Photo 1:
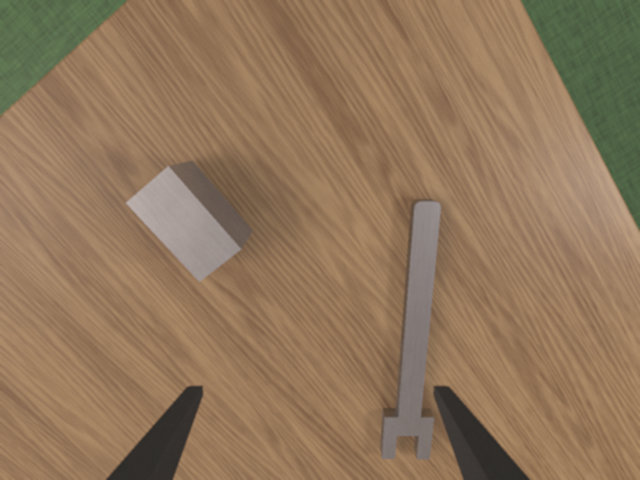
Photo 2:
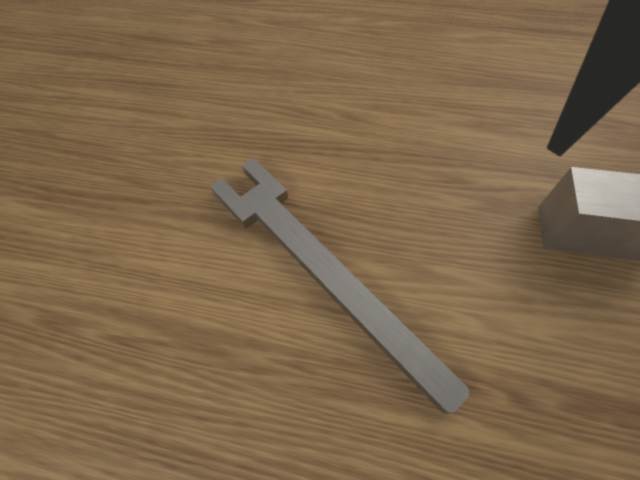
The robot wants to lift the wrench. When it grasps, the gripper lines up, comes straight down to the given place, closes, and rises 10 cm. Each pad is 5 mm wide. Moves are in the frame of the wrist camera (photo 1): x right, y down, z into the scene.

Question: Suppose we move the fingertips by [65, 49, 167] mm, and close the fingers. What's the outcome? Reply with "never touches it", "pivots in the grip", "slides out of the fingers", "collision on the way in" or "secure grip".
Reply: never touches it

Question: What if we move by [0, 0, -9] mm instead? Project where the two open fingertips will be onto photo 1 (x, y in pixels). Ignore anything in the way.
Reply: [196, 399] and [441, 399]

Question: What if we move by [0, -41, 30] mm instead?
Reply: [223, 275] and [415, 276]

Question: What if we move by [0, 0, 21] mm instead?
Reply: [217, 371] and [419, 371]

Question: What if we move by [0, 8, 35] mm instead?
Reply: [225, 377] and [411, 377]
